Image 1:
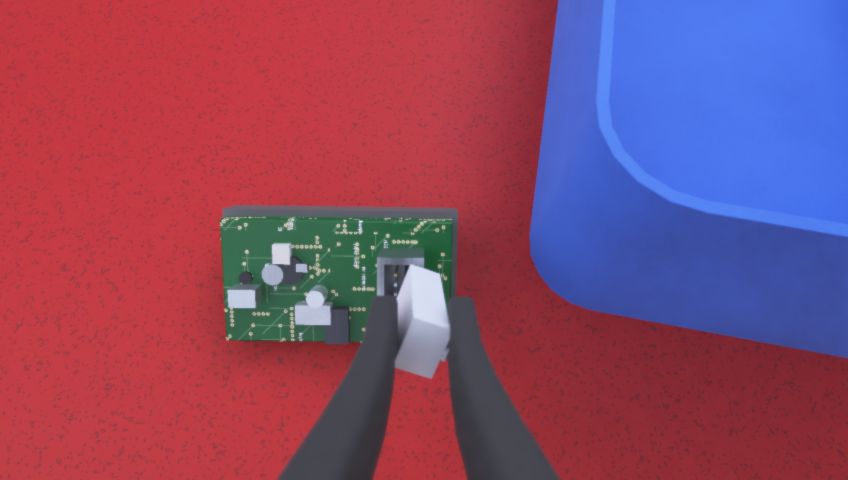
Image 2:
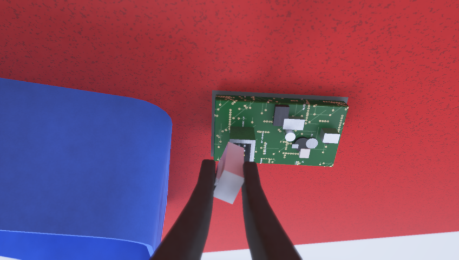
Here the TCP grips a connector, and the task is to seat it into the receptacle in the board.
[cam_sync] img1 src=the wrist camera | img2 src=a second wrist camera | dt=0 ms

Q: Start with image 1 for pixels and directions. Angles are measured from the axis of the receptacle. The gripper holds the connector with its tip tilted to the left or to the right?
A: The tip is tilted to the left.
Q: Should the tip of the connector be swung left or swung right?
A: It should be swung right.
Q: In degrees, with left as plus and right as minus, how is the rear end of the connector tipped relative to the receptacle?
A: -3°
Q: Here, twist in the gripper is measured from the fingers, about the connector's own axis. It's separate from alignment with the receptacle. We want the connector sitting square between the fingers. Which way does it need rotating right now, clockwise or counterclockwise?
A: It needs rotating counterclockwise, by 20°.
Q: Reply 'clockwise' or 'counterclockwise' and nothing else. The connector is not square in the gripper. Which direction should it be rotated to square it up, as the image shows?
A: counterclockwise
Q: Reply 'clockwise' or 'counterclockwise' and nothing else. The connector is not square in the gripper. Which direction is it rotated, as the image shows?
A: clockwise
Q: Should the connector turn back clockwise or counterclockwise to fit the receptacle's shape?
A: counterclockwise
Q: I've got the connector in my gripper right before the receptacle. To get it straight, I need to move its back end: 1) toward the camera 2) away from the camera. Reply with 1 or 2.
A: 1
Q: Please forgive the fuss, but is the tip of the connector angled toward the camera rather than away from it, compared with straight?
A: Yes
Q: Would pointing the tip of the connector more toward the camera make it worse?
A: Yes
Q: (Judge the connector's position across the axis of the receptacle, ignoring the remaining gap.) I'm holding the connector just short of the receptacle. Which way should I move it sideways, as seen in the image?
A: Left.
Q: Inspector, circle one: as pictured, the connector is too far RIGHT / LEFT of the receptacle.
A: Right
